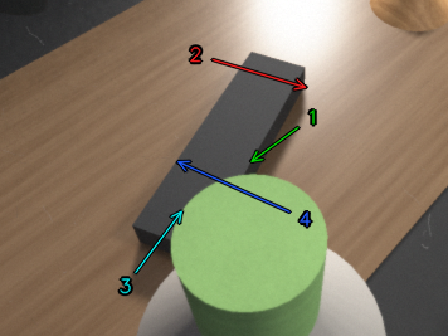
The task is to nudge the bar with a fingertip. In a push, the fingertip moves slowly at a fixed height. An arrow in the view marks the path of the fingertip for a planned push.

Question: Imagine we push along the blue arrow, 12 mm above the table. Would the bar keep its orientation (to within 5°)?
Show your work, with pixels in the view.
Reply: The push goes from (289, 211) to (178, 162).
In the view, it goes mostly left.
The center of mass is at (230, 145).
The push's line passes below the center of mass.
Pushing left, below the center of mass, turns it clockwise.
Answer: No
